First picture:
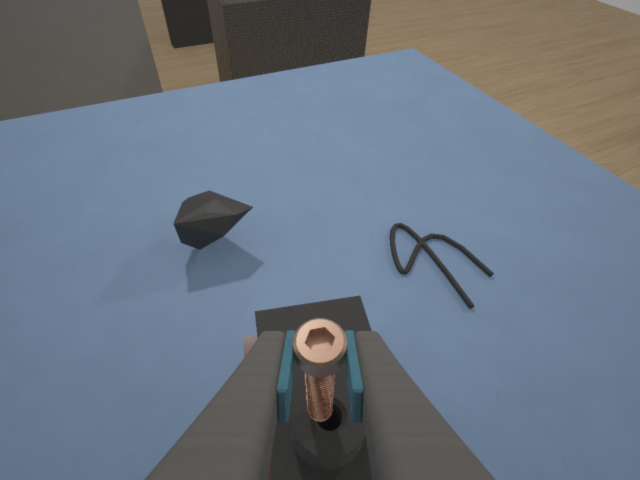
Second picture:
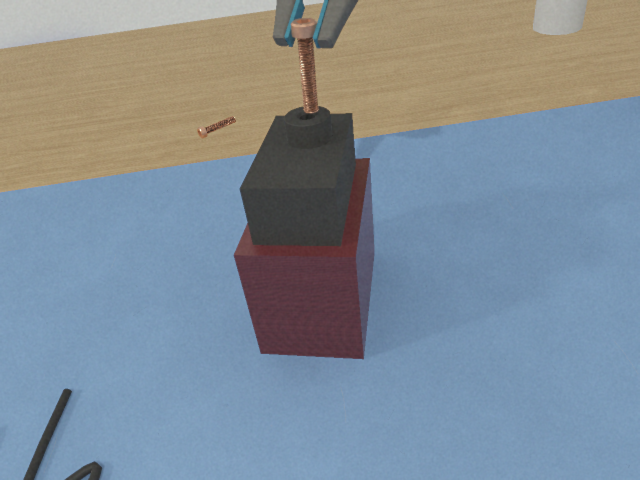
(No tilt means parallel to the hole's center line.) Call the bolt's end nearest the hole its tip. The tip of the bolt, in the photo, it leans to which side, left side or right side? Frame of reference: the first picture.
right
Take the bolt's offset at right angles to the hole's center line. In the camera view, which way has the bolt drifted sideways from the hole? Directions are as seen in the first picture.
To the left
